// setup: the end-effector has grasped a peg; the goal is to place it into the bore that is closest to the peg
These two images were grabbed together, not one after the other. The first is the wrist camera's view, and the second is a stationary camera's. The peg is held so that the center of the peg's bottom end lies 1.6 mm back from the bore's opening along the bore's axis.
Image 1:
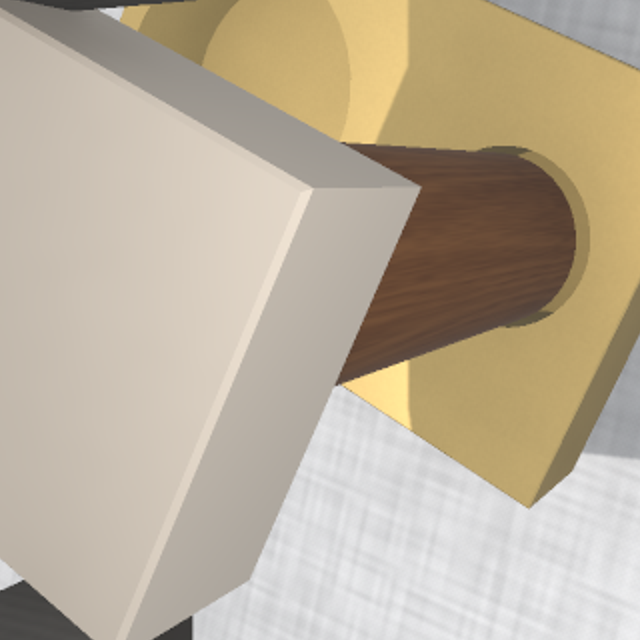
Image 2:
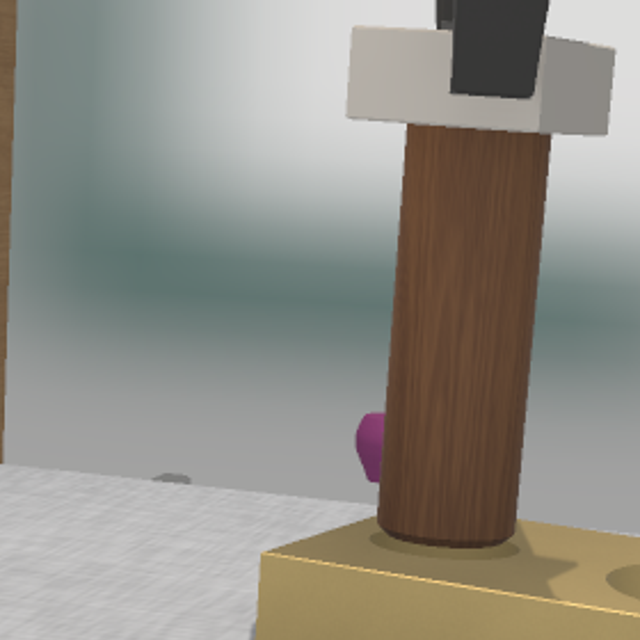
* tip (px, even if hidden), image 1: (499, 236)
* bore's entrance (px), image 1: (502, 236)
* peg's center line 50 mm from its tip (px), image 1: (344, 258)
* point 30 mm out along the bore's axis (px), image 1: (423, 247)
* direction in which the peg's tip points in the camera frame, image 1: [0.40, 0.00, 0.92]
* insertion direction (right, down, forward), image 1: [0.40, 0.00, 0.92]
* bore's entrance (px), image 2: (444, 543)
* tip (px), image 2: (444, 536)
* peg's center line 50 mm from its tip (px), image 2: (465, 288)
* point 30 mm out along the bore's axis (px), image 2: (456, 397)
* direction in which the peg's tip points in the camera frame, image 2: [-0.07, 0.96, 0.26]
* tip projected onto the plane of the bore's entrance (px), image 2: (444, 543)
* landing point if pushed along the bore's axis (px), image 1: (503, 236)
